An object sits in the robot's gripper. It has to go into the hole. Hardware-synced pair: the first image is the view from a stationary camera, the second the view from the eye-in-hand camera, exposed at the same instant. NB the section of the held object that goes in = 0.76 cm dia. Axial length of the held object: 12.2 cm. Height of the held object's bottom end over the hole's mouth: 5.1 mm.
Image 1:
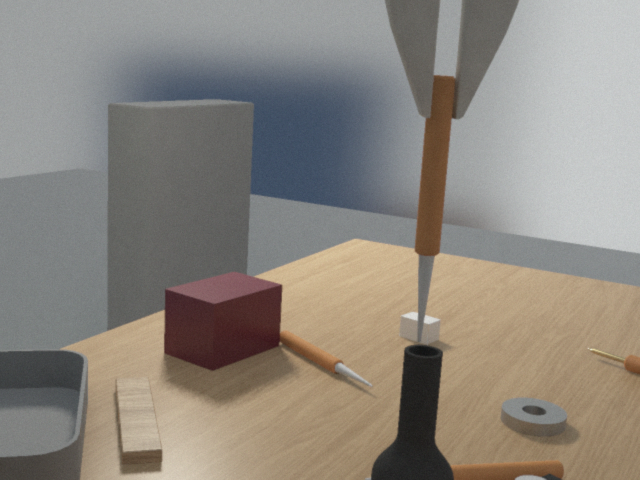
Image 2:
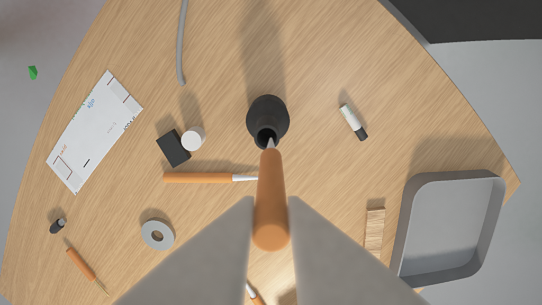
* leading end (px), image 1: (419, 341)
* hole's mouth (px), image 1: (423, 351)
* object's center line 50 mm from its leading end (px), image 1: (428, 236)
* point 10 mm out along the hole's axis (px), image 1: (425, 330)
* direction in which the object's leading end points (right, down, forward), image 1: [-0.06, 0.97, 0.22]
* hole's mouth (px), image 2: (266, 137)
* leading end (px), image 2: (271, 138)
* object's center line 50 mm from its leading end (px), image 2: (271, 161)
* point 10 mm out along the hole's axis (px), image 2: (266, 141)
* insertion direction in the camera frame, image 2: [0.00, -0.28, 0.96]
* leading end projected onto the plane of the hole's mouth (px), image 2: (271, 136)
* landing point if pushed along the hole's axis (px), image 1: (418, 351)
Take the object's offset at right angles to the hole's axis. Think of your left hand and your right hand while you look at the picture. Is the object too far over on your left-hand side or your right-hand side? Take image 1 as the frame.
It's too far over on the left-hand side.
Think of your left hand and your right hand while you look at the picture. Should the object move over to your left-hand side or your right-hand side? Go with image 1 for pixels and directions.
It should move over to the right-hand side.
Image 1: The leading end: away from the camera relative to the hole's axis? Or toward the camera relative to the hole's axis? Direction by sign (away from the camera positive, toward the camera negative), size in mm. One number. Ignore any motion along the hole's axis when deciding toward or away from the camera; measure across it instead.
-2
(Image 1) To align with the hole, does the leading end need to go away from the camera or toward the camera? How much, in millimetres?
away, 2 mm
